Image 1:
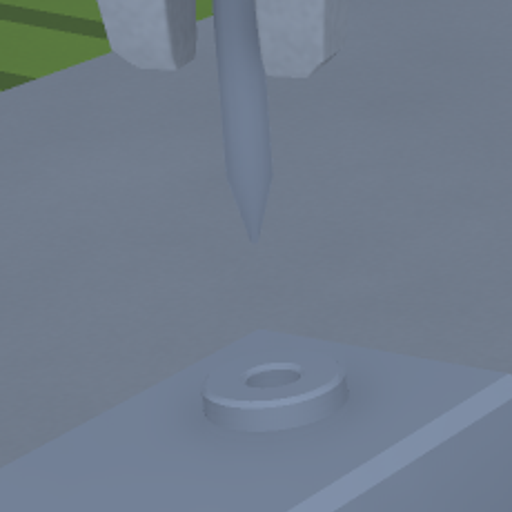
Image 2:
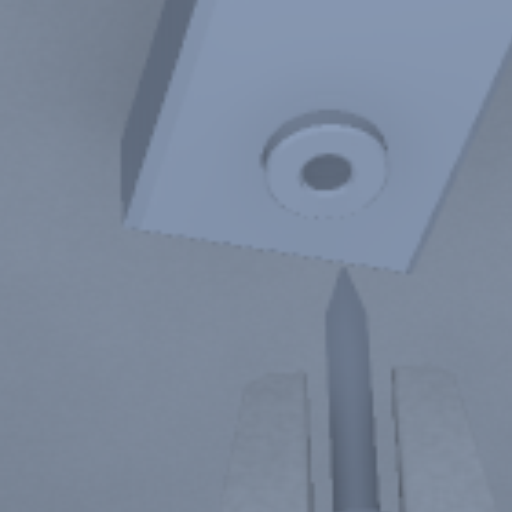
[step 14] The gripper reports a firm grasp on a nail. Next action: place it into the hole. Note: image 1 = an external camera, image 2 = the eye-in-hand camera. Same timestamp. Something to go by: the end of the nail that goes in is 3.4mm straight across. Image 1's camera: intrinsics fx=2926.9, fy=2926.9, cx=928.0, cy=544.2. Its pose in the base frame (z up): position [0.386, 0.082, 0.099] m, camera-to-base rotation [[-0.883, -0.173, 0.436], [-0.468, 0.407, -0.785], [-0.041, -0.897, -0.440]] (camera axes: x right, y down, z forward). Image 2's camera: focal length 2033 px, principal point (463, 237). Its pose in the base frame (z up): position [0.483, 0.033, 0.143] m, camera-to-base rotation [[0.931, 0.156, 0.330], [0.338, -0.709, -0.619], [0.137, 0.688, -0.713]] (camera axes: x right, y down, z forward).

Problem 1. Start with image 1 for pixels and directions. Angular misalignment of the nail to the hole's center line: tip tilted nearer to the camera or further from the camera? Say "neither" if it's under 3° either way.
neither
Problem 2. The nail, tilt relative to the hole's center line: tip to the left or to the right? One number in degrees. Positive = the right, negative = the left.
-4
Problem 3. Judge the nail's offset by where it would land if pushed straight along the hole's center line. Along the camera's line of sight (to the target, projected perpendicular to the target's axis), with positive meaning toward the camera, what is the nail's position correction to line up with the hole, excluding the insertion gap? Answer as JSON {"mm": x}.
{"mm": 1}
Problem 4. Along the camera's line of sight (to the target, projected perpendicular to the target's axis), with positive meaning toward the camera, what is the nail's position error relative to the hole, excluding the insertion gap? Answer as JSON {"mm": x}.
{"mm": -1}
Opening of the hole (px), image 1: (272, 375)
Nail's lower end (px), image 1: (254, 242)
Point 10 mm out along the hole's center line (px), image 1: (253, 250)
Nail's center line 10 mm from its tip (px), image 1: (244, 111)
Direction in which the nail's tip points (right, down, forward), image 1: [-0.02, 0.91, 0.40]
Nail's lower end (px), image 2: (343, 269)
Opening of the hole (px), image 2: (327, 175)
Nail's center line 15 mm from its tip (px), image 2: (351, 413)
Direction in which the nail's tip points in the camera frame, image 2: [-0.08, -0.73, 0.68]
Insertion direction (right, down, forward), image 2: [-0.14, -0.69, 0.71]
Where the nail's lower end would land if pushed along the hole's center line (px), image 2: (332, 186)
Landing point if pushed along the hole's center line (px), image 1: (273, 368)
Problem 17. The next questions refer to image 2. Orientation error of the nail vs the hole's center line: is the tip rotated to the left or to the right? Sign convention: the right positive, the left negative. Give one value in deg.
3
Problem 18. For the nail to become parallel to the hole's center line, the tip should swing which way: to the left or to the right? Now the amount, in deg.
3° left
